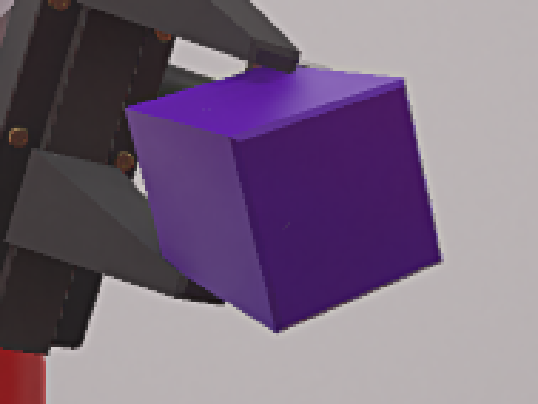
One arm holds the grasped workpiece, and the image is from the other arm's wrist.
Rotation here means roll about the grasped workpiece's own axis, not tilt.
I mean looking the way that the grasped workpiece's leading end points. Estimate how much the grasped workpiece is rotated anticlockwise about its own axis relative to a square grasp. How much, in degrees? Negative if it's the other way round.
-30
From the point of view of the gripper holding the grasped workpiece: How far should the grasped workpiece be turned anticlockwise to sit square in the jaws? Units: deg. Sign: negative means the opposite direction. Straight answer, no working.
+30
